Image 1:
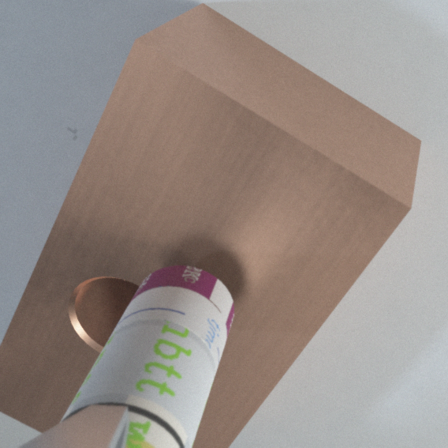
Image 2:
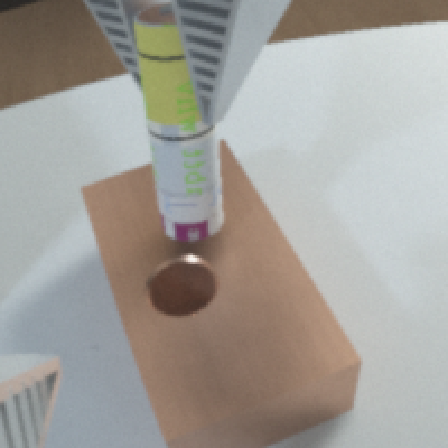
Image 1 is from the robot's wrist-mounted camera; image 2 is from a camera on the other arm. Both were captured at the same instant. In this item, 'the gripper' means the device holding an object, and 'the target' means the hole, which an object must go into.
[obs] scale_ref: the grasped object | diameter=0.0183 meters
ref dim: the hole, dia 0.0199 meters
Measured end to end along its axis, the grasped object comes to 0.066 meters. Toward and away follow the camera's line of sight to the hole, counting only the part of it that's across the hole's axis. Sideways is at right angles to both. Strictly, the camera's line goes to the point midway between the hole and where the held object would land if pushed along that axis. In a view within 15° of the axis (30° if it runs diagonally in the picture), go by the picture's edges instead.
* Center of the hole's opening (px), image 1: (119, 320)
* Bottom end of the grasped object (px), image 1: (185, 305)
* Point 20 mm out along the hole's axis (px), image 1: (64, 393)
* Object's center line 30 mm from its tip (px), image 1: (130, 430)
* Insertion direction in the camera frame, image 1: [0.12, -0.42, 0.90]
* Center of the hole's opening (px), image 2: (181, 285)
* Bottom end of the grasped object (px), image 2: (192, 221)
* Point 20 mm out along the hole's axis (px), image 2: (168, 239)
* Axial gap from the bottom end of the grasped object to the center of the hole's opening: 5.3 mm
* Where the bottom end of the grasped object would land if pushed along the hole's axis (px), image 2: (194, 233)
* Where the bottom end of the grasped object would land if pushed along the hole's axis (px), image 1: (196, 289)

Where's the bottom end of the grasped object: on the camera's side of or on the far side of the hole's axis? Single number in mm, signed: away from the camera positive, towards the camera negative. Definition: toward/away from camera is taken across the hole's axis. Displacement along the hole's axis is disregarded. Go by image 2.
+18.6

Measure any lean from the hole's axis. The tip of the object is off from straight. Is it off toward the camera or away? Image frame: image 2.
toward

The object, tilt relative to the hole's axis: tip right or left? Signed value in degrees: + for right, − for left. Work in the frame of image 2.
-4

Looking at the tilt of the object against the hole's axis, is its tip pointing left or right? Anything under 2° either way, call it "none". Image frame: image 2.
Left

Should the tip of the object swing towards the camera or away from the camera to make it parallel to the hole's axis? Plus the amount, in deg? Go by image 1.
Towards, 6°

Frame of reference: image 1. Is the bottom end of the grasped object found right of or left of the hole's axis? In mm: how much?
Right, 9.0 mm

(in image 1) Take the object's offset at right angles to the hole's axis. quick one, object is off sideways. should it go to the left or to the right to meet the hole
to the left
